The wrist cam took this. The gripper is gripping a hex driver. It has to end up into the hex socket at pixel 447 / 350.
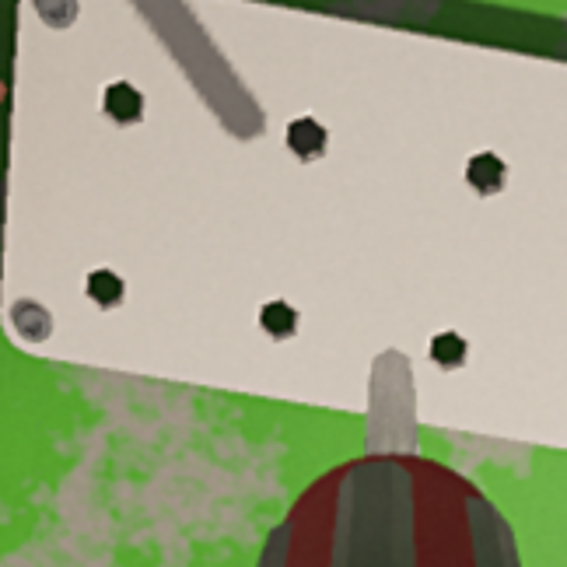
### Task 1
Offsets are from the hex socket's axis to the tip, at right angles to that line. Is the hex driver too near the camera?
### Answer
Yes
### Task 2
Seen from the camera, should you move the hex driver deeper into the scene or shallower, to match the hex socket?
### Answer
Deeper
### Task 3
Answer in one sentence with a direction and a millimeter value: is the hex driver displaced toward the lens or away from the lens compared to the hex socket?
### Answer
It is displaced 9.4 mm toward the lens.
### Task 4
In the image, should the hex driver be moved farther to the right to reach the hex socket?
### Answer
Yes
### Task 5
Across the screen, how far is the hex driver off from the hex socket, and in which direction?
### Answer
8.4 mm to the left
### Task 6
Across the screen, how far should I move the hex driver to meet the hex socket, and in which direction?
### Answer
8.4 mm to the right
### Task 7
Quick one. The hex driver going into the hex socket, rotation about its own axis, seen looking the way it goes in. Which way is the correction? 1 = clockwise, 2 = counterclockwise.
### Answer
1
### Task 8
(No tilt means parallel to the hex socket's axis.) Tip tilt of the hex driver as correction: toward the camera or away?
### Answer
As correction, the tip should be tilted 9° toward the camera.
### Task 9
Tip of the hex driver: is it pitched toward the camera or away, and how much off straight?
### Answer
Away, 9°
